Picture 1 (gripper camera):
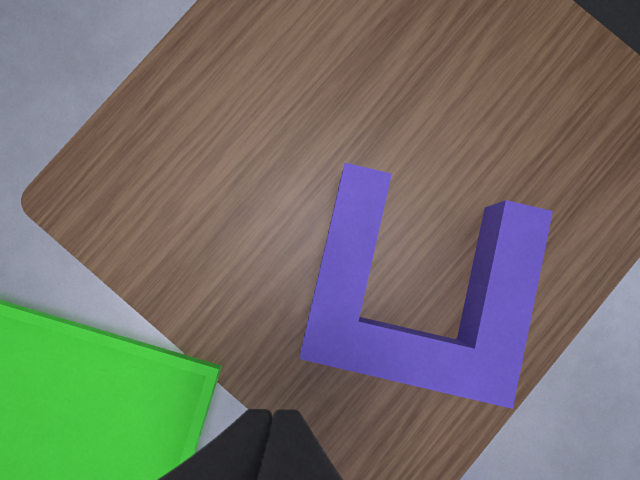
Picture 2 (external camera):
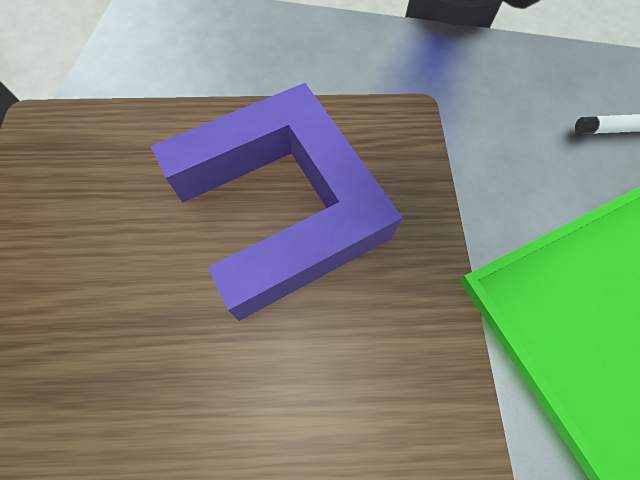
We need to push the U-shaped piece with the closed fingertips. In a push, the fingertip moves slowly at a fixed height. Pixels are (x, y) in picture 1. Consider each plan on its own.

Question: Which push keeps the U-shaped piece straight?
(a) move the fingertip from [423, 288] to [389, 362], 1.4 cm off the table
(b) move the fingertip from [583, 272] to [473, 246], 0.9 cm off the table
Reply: (a)

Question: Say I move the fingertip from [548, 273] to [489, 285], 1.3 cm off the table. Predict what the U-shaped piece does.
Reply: It slides along with almost no turn.
